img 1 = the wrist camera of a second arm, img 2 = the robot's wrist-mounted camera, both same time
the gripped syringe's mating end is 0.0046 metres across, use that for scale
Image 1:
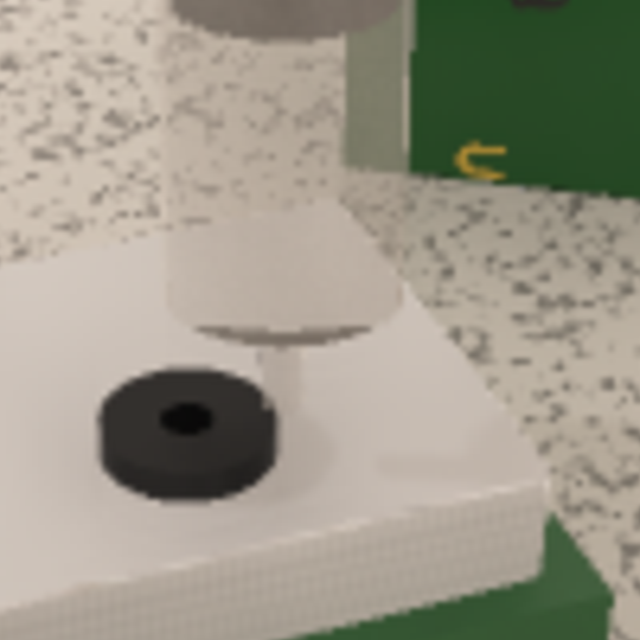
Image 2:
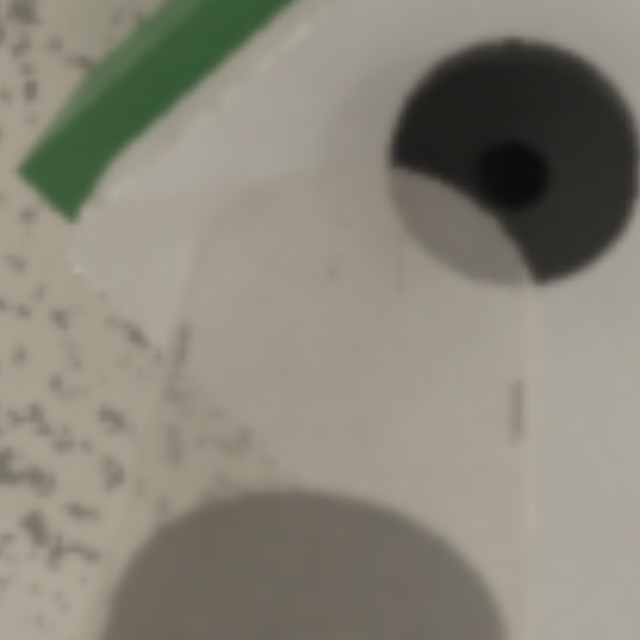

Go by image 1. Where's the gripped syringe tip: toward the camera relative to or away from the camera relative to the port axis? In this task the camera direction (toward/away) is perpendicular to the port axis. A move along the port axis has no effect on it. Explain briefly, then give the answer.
Image 1: leading end at (282, 403), port at (187, 419)
Image 2: leading end at (375, 213), port at (512, 175)
Let g be the gap along the axis, d the offset away from image 1's camera, and s the offset to the right in image 1
s ≈ 9.0 mm
In image 1 it looks 1.4 mm out along the axis: 0.81 g + 0.59 d - 0.01 s = 1.4
In image 2 it looks -8.6 mm across the axis (right is positive): 0.5 d - 0.86 s = -8.6
Solving: g = 3.1 mm, d = -1.7 mm
So: toward
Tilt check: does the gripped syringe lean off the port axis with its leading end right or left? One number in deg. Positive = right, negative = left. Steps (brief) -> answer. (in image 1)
Leading end at (282, 403)
30 mm back along its center line: (283, 101)
If it were straight, that would be at (286, 119)
The difference has a component of 2.1 px left
At about 11.52 px/mm, that's 2.1 / 11.52 = 0.2 mm
Its back end leans asin(0.2 / 30) = 0° that way
So: 0
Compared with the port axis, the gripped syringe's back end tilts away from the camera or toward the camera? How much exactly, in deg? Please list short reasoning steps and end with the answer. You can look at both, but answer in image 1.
Leading end at (282, 403)
30 mm back along its center line: (283, 101)
If it were straight, that would be at (286, 119)
The difference has a component of 20.5 px away from the camera
At about 5.65 px/mm, that's 20.5 / 5.65 = 3.6 mm
Its back end leans asin(3.6 / 30) = 7° that way, so its leading end points toward the camera
So: away, 7°
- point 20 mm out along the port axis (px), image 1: (184, 239)
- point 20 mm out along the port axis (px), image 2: (487, 322)
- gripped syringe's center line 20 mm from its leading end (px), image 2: (346, 399)
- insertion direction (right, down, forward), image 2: [0.13, -0.41, 0.90]
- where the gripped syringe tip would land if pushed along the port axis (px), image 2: (381, 193)
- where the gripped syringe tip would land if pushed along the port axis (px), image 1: (282, 429)
